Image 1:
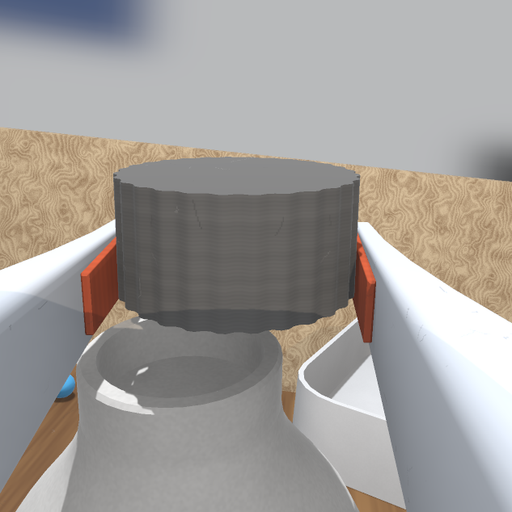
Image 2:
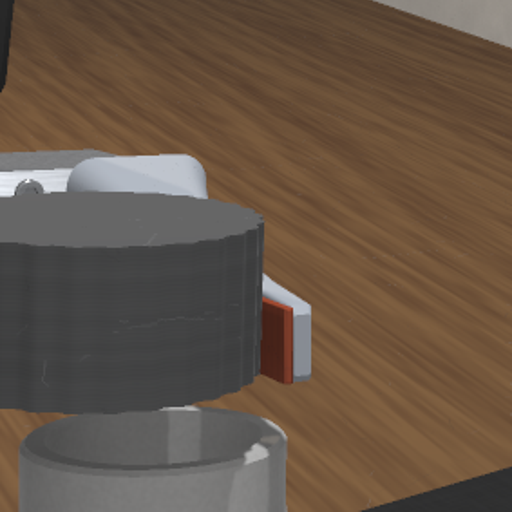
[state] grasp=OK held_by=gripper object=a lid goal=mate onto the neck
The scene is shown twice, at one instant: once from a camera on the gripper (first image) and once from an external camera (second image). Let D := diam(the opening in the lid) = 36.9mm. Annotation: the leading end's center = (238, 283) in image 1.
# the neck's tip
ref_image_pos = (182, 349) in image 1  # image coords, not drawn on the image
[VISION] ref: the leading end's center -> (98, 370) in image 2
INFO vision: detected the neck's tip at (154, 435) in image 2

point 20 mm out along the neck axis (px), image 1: (180, 243)
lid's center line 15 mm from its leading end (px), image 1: (238, 202)
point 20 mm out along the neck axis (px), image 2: (155, 291)
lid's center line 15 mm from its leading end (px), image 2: (101, 258)
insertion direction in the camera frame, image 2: [-0.02, 1.00, 0.07]
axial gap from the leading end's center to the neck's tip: 11.0 mm
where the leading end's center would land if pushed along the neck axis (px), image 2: (98, 452)
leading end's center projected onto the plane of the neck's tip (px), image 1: (238, 338)
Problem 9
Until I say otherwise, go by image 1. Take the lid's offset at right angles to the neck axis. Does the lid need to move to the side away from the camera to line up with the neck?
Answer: No
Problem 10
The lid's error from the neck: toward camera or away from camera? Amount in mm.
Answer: Away from camera, 3.3 mm.
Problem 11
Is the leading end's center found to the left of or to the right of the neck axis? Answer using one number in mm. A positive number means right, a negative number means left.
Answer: 10.1
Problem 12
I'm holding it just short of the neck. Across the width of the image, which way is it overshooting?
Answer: To the right.
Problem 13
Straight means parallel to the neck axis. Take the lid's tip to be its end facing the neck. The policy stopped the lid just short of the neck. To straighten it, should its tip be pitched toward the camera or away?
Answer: Its tip should be pitched away from the camera.
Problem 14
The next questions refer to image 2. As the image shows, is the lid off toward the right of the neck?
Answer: No
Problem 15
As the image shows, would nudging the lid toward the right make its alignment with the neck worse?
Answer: No
